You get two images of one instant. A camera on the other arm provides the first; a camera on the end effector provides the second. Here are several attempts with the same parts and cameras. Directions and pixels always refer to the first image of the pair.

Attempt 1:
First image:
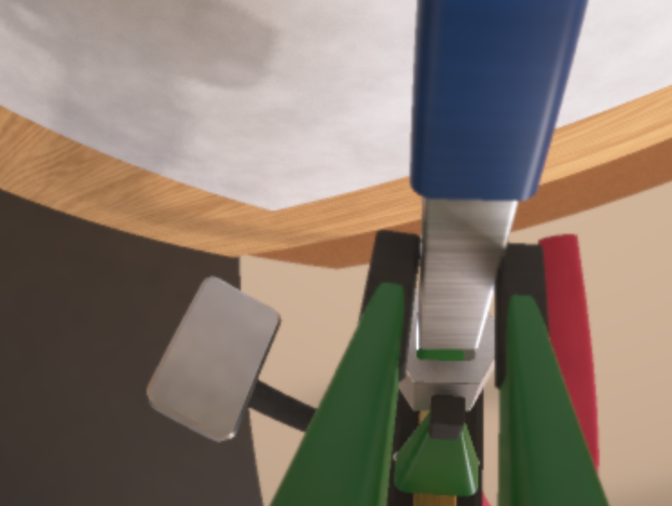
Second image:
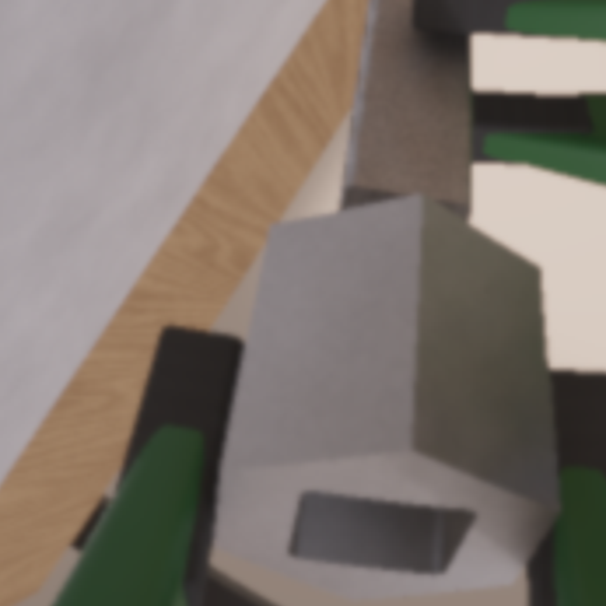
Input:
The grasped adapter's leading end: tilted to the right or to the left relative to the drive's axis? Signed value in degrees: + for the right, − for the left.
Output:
0
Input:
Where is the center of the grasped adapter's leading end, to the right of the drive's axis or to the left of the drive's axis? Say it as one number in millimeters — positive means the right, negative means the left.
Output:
-0.1
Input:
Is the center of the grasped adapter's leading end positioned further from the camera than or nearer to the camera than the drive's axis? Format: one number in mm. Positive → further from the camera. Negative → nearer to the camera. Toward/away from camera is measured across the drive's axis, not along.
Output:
0.1

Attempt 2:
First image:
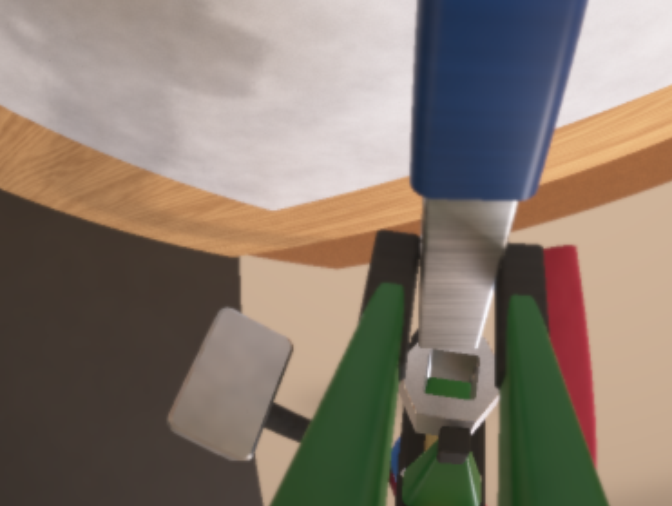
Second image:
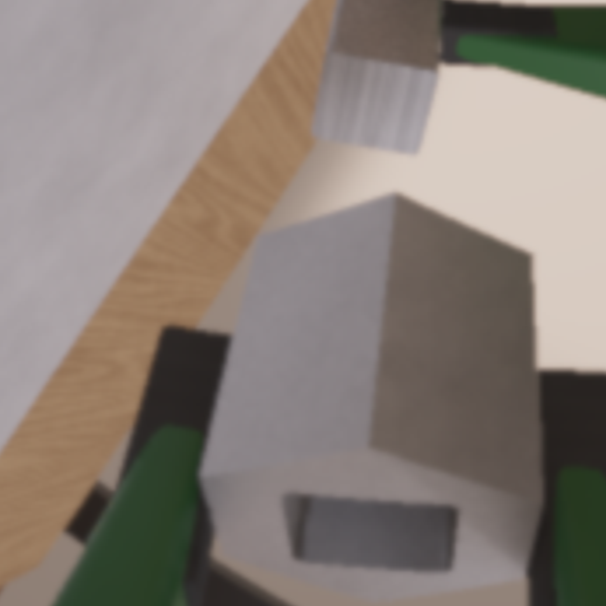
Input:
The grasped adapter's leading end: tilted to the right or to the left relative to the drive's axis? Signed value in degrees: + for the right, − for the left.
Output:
0
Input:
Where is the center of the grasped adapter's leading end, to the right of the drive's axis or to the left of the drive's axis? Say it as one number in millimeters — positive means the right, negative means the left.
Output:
3.1
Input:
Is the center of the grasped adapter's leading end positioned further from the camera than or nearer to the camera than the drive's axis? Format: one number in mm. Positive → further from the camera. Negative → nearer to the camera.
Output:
-3.9

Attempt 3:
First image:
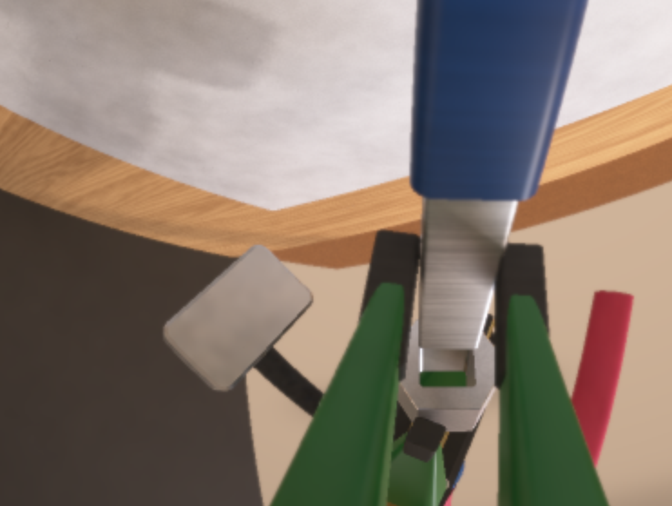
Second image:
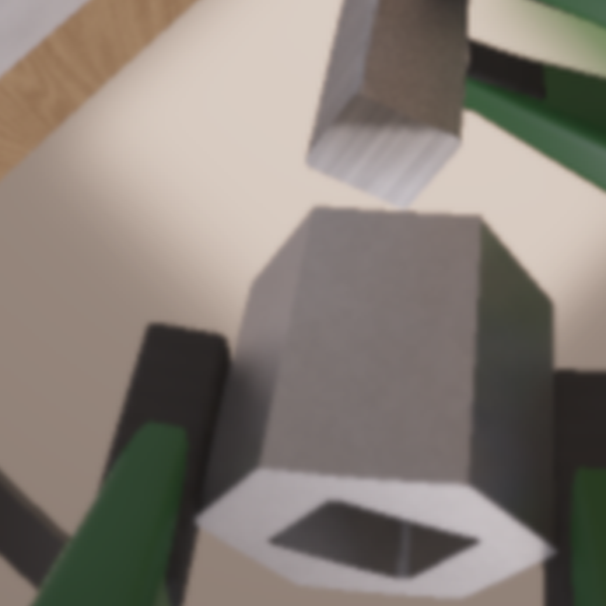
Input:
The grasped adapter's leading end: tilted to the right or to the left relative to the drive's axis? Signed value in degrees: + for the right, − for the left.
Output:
-1
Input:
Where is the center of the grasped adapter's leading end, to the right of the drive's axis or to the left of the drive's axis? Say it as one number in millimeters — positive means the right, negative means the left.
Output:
1.3
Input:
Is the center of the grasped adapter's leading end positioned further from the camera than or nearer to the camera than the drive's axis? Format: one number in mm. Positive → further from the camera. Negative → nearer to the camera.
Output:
-4.0

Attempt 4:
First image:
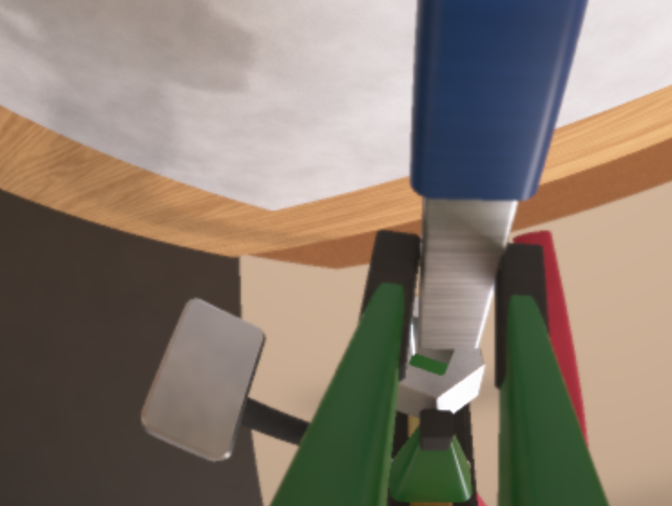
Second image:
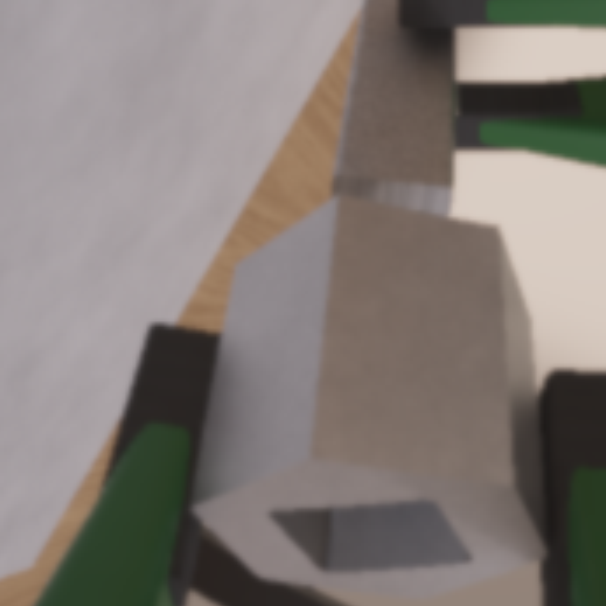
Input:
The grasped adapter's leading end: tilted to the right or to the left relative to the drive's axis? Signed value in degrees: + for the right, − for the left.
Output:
-2
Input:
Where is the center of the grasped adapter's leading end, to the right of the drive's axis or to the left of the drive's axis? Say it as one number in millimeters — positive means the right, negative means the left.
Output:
-4.1
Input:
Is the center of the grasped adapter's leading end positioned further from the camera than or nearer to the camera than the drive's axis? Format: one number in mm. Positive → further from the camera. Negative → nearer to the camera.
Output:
-0.8
